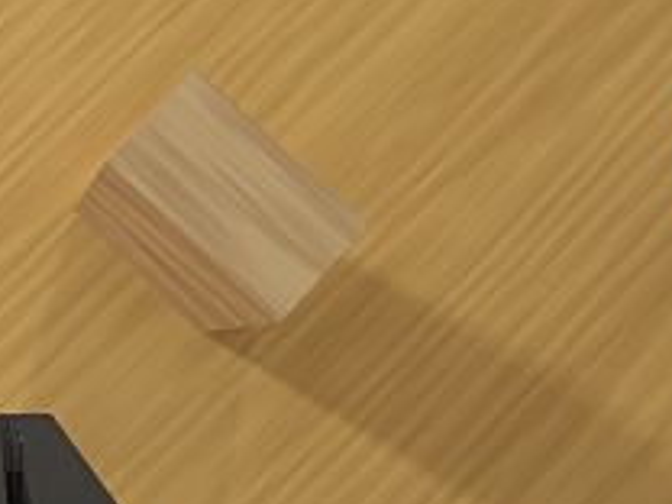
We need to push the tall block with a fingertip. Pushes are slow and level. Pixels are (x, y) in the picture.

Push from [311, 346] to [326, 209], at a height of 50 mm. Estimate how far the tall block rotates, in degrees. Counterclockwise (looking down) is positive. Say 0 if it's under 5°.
27
